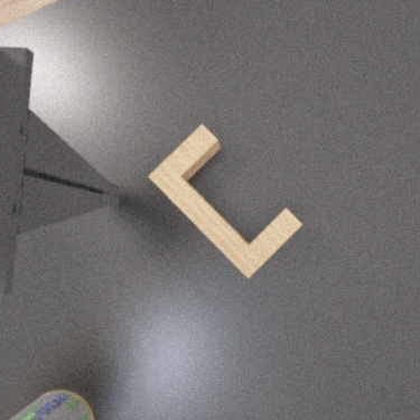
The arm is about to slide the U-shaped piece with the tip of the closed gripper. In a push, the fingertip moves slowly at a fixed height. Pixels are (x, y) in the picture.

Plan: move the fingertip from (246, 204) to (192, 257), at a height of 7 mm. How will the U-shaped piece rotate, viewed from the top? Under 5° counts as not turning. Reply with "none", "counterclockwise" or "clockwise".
clockwise
